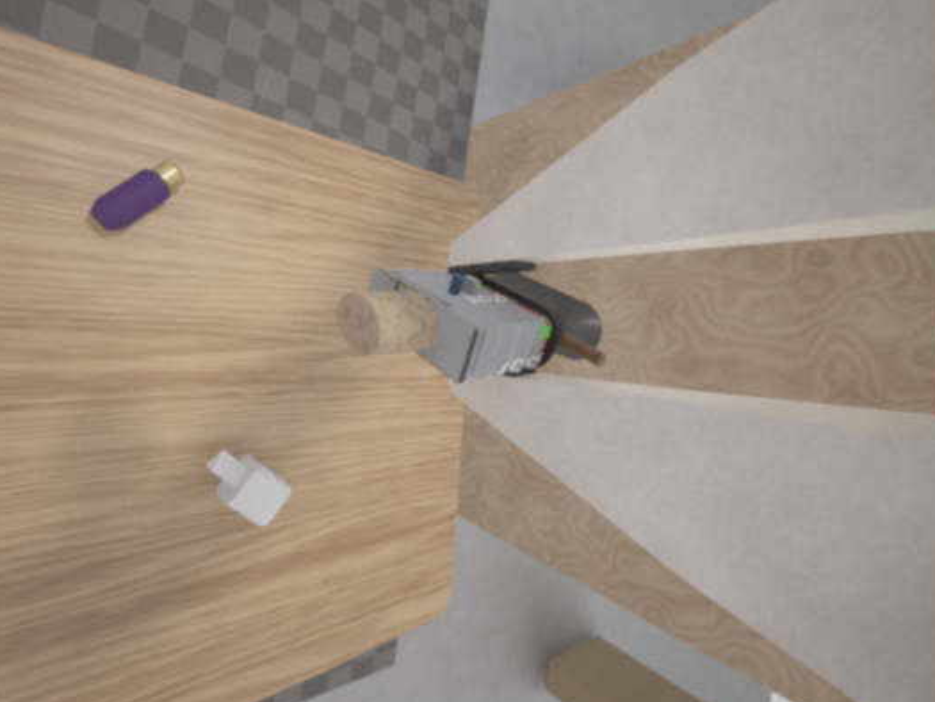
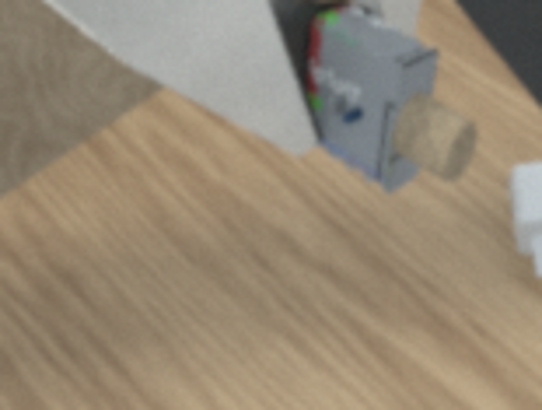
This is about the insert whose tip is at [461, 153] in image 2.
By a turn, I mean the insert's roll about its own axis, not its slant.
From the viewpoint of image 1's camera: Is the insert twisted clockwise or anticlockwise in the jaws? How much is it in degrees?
clockwise, 24°
